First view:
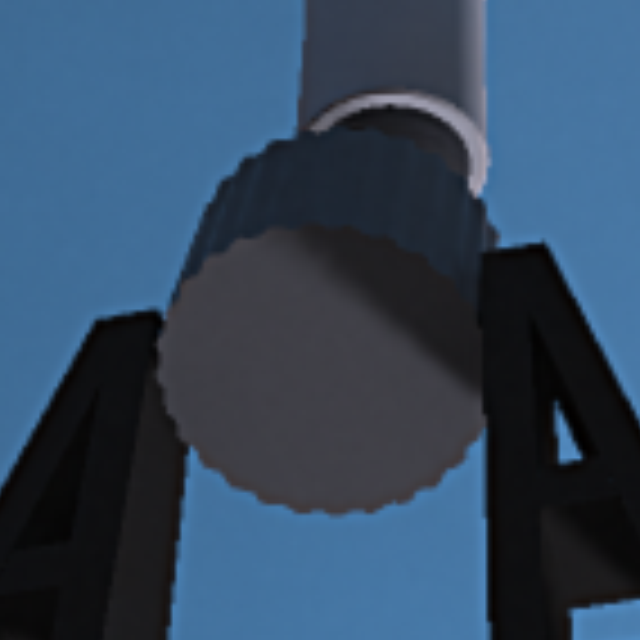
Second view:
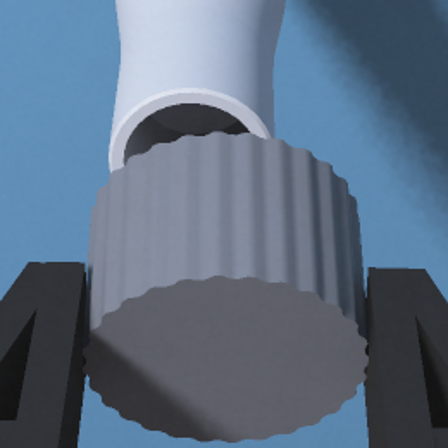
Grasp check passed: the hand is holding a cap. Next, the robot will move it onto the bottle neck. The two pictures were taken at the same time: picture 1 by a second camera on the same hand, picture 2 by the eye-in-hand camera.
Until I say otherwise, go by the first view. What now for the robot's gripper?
Swing the cap's rear end 5.0° right and 14.3° away from the camera, pivoting on its leading end. Shift the cap 2.7 mm right and 0.9 mm towards the camera. Then guide it straight on.
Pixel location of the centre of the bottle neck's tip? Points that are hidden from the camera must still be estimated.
(391, 166)
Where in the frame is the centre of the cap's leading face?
(349, 266)
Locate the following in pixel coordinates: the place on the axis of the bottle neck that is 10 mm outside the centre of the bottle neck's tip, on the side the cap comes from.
(389, 264)
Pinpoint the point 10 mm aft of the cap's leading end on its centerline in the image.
(331, 344)
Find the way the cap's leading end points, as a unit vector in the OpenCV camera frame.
[0.05, -0.36, 0.93]
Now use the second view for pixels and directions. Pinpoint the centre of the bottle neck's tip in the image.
(191, 162)
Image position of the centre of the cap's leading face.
(224, 224)
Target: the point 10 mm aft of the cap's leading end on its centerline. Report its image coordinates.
(225, 326)
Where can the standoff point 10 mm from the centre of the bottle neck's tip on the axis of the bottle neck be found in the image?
(188, 231)
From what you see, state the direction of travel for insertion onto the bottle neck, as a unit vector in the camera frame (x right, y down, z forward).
[0.02, -0.61, 0.80]
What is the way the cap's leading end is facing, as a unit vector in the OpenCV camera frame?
[0.00, -0.79, 0.61]
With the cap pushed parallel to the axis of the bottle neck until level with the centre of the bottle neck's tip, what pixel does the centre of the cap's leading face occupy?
(226, 161)
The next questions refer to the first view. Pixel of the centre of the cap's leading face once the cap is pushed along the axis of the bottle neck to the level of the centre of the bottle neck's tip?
(353, 175)
